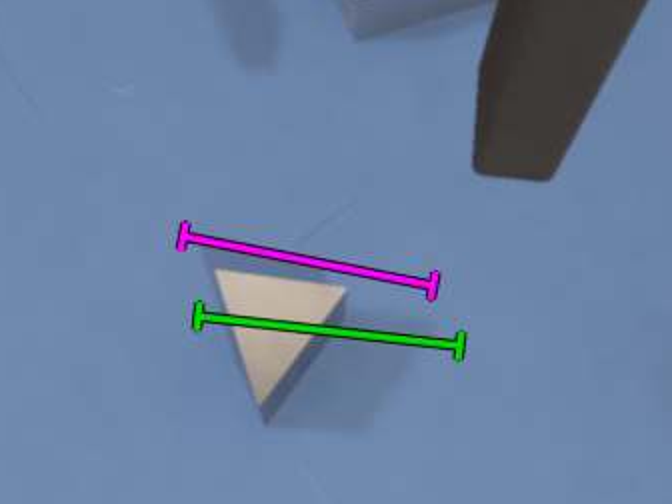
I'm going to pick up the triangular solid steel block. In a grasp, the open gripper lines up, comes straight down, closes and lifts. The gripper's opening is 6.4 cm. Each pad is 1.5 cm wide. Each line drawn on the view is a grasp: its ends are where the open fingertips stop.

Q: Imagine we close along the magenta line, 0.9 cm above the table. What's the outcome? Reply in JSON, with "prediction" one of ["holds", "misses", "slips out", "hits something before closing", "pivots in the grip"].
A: {"prediction": "misses"}
